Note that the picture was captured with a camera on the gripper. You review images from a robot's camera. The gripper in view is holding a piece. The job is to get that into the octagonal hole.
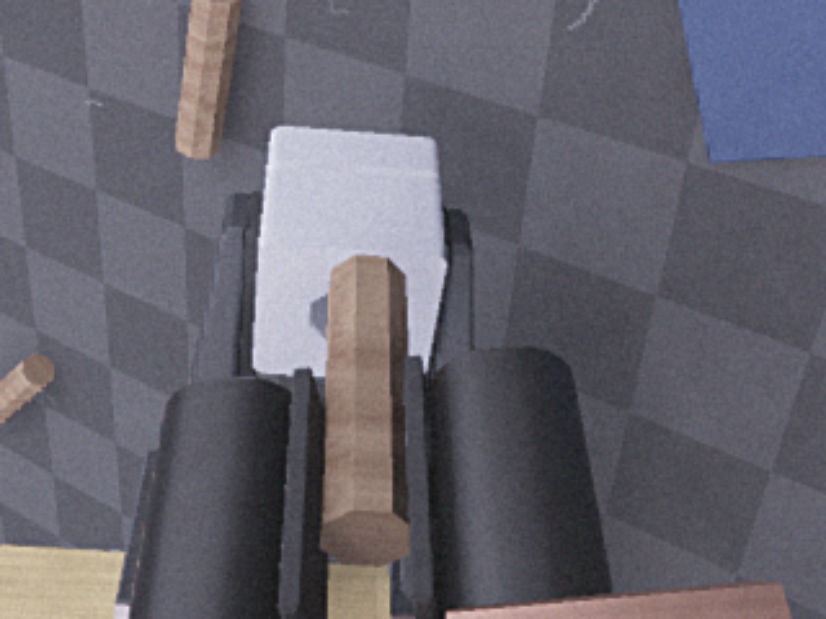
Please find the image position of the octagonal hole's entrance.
[345, 317]
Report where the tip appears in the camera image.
[367, 282]
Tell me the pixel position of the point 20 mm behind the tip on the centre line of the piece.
[367, 430]
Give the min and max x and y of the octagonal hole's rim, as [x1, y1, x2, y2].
[310, 291, 381, 341]
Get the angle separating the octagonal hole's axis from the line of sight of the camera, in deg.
45
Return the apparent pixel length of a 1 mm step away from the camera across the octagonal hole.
6.1
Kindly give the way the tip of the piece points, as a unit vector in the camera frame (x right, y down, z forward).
[0.00, -0.64, 0.76]
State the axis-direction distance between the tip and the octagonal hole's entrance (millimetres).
7.7
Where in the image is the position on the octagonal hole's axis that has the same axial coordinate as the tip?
[344, 365]
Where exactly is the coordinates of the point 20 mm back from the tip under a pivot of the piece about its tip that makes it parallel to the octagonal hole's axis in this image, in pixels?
[367, 430]
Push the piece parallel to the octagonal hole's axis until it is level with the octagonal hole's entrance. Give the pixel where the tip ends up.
[367, 235]
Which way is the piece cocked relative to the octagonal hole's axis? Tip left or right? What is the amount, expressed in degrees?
0°
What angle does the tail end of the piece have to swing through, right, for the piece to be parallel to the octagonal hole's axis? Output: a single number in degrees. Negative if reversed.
0
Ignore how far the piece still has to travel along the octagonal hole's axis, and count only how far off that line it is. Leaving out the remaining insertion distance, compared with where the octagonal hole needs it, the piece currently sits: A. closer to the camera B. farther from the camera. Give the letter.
A
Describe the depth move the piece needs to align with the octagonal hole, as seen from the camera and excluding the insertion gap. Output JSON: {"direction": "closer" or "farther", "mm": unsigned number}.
{"direction": "farther", "mm": 12.7}
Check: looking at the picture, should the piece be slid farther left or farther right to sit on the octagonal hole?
Farther left
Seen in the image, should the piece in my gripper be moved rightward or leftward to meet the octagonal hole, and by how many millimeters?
Leftward, 2.3 mm
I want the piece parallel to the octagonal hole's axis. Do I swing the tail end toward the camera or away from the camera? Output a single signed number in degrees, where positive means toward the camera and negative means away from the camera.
0
